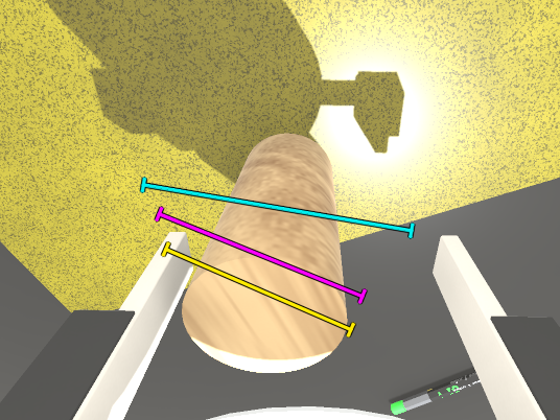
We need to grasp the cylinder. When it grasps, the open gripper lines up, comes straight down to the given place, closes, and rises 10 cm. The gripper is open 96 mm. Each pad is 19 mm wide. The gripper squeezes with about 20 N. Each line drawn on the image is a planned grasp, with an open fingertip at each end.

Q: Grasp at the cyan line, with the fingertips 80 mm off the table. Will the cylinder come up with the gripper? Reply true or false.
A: false
